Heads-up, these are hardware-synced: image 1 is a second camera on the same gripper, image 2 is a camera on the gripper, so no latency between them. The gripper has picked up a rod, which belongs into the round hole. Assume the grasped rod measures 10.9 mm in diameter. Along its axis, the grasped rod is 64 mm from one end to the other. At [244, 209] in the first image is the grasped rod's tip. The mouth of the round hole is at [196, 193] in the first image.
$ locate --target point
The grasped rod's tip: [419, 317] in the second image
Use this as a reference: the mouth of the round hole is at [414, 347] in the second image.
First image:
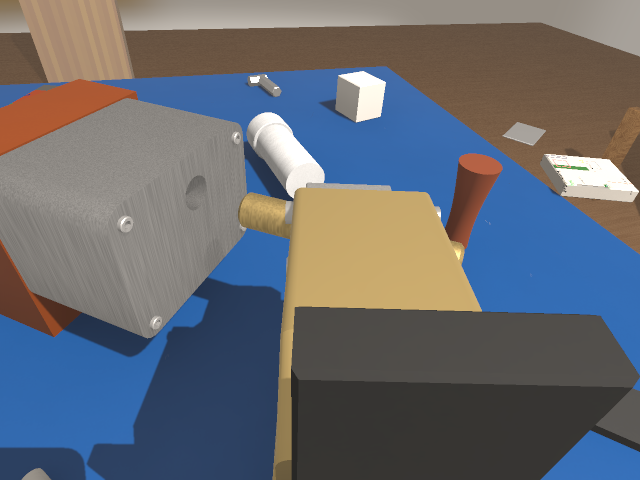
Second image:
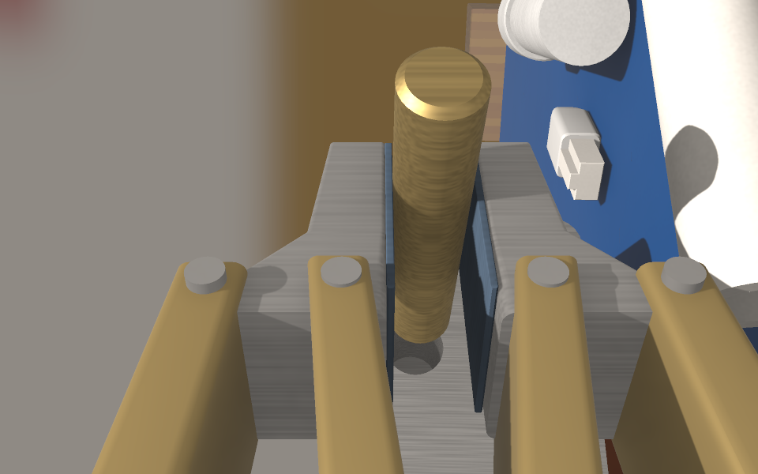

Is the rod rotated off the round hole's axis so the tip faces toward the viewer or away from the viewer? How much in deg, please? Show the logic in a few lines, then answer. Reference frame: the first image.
If it were straight, the rod would be seen about 64° from end-on
It's seen about 66° from end-on
Its back end leans 66 - 64 = 2° away from the viewer, so its tip points toward the viewer
Final answer: toward, 2°
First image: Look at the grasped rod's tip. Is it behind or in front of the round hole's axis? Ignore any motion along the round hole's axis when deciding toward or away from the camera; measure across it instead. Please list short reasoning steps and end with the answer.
The first image: tip at [244, 209], round hole at [196, 193]
The second image: tip at [419, 317], round hole at [414, 347]
Let g be the gap along the axis, d the offset away from the first image's camera, and s the offset downward in the first image
s ≈ 0.7 mm
In the first image it looks 14.8 mm out along the axis: 0.85 g + 0.53 d = 14.8
In the second image it looks 5.4 mm out along the axis: 0.35 g + 0.79 d - 0.51 s = 5.4
Solving: g = 17.8 mm, d = -0.6 mm
Final answer: in front
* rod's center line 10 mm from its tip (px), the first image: [274, 216]
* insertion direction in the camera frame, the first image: [-0.93, -0.27, 0.25]
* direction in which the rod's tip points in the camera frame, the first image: [-0.94, -0.25, 0.23]
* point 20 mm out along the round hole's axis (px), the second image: [419, 307]
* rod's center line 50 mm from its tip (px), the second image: [436, 152]
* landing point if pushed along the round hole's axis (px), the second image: [414, 352]
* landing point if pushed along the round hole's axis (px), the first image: [194, 194]
